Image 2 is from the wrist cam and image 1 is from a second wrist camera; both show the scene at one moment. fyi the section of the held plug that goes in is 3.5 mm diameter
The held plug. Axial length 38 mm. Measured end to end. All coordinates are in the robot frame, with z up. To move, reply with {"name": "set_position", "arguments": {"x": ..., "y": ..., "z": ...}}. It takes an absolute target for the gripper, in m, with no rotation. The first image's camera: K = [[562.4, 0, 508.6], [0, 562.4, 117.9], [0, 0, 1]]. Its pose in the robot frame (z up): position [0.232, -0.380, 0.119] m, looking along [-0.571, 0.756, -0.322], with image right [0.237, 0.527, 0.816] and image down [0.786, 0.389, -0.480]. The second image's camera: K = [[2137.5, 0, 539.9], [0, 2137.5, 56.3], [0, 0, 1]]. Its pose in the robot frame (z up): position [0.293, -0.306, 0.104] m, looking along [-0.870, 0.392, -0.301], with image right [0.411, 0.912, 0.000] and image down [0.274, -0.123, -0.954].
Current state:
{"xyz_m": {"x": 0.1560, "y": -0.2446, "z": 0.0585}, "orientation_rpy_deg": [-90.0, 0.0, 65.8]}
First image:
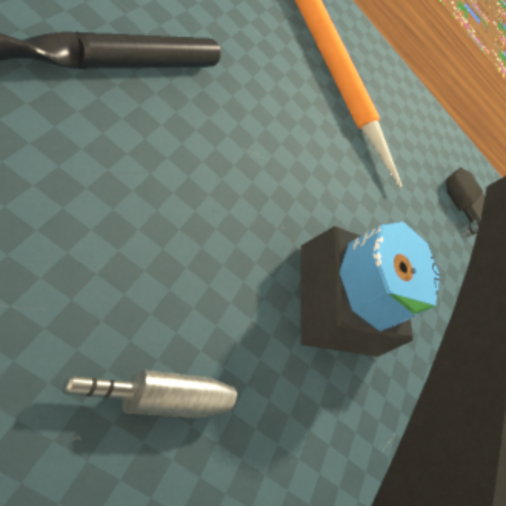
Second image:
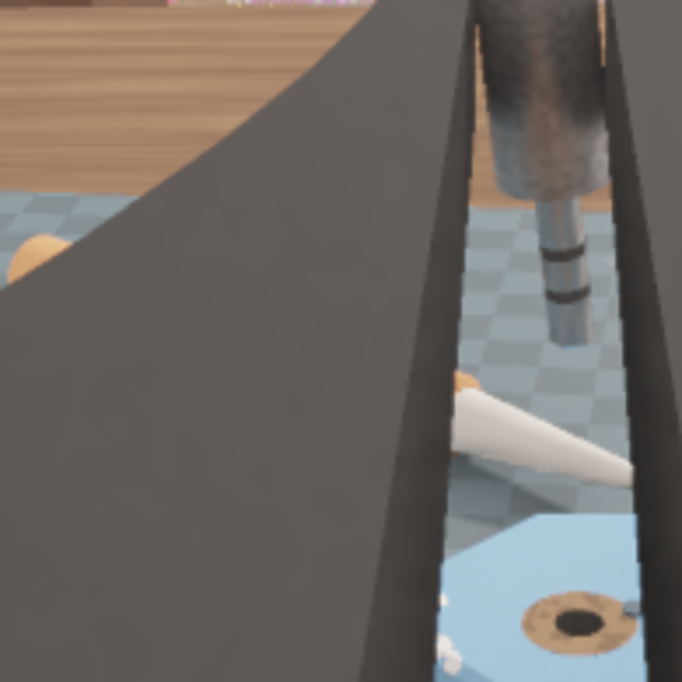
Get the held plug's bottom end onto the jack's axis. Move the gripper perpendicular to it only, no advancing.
{"name": "set_position", "arguments": {"x": 0.1562, "y": -0.2440, "z": 0.0585}}
